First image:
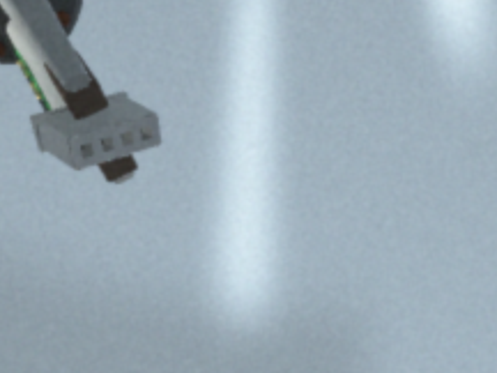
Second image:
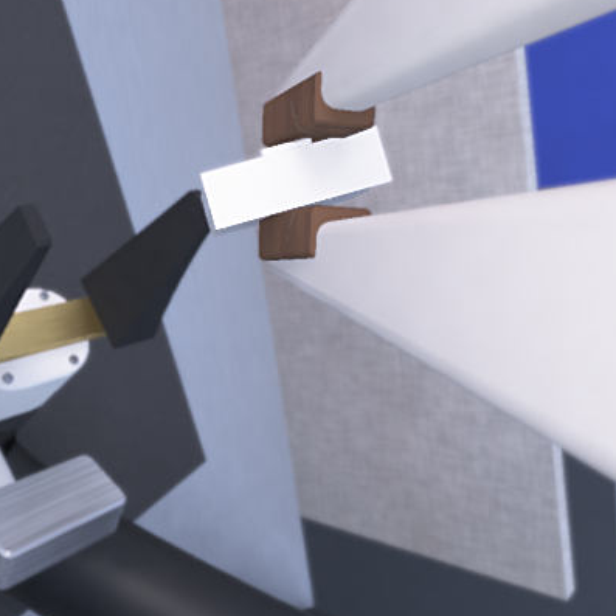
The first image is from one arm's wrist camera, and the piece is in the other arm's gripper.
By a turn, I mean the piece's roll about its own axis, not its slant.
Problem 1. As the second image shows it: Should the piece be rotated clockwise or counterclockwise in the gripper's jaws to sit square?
clockwise
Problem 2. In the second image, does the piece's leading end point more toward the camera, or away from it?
away
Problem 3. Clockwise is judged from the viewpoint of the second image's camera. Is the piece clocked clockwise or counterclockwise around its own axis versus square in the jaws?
counterclockwise
